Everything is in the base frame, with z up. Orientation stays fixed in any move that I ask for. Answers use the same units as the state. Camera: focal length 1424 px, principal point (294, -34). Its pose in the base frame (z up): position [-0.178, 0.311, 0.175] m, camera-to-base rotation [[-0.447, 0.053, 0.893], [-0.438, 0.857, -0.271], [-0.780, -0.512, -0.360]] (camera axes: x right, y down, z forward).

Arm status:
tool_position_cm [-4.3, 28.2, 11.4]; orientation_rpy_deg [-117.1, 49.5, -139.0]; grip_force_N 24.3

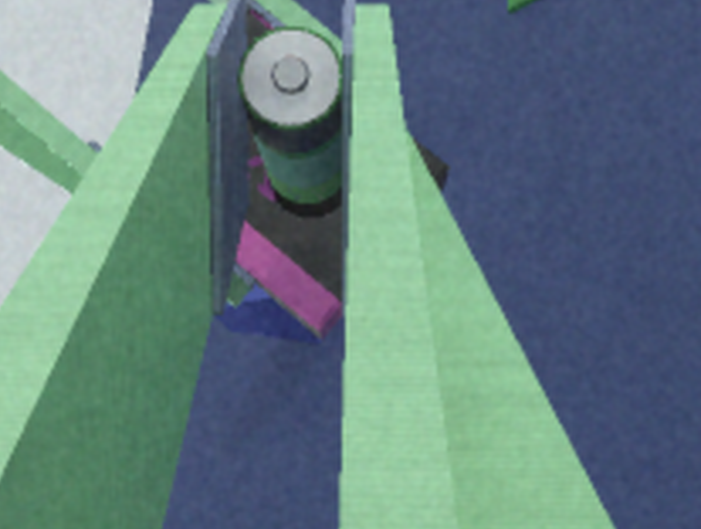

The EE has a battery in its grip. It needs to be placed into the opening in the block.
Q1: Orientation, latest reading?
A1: [-117.1, 49.5, -139.0]
